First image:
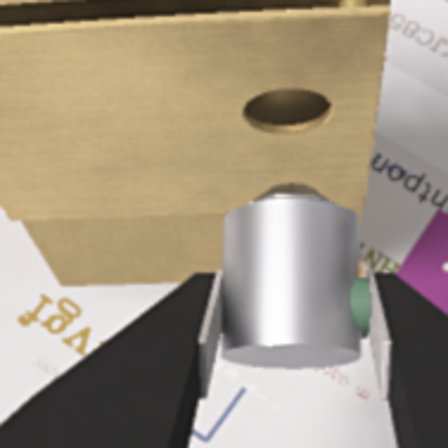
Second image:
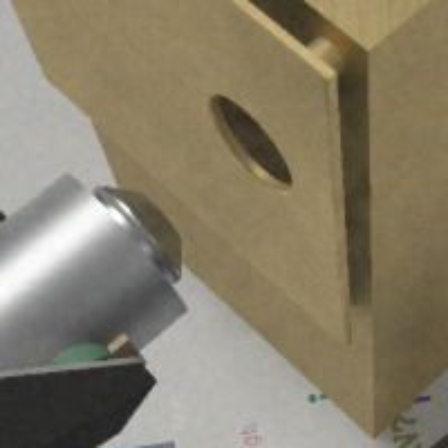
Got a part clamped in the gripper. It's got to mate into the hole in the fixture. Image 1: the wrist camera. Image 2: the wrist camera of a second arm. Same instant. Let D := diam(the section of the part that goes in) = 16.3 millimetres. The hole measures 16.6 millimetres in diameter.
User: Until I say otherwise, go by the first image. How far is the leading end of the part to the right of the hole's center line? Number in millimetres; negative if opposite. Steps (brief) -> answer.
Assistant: Tip at (291,191), hole at (287,112)
Gap along the axis ≈ 16.4 mm
Pushed straight in, it lands at (287,112)
Its miss has a component of 0.0 px to the left
Scale that way ≈ 5.32 px/mm
Offset = 0.0 / 5.32 = 0.0 mm
So: 0.0
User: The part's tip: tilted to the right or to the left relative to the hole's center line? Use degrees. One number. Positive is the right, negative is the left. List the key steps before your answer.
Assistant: Tip at (291,191)
30 mm back along its center line: (290,355)
If it were straight, that would be at (299,351)
The difference has a component of 9.1 px to the left
At about 5.88 px/mm, that's 9.1 / 5.88 = 1.5 mm
Its back end leans asin(1.5 / 30) = 3° that way, so its tip points to the right
So: 3
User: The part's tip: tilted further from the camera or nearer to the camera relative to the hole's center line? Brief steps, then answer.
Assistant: Tip at (291,191)
30 mm back along its center line: (290,355)
If it were straight, that would be at (299,351)
The difference has a component of 4.5 px further from the camera
At about 1.61 px/mm, that's 4.5 / 1.61 = 2.8 mm
Its back end leans asin(2.8 / 30) = 5° that way, so its tip points nearer to the camera
So: Nearer
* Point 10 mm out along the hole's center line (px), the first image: (290,159)
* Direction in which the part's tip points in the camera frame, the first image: [0.03, -0.93, 0.36]
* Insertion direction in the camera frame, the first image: [-0.01, -0.89, 0.45]
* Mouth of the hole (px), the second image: (250,145)
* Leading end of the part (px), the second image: (160,216)
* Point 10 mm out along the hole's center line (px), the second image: (196,188)
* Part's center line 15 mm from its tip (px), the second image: (72,287)
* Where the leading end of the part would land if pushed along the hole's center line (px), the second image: (249,145)
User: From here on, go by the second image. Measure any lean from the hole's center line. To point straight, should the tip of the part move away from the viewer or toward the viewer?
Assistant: away
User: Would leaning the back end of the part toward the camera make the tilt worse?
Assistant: No
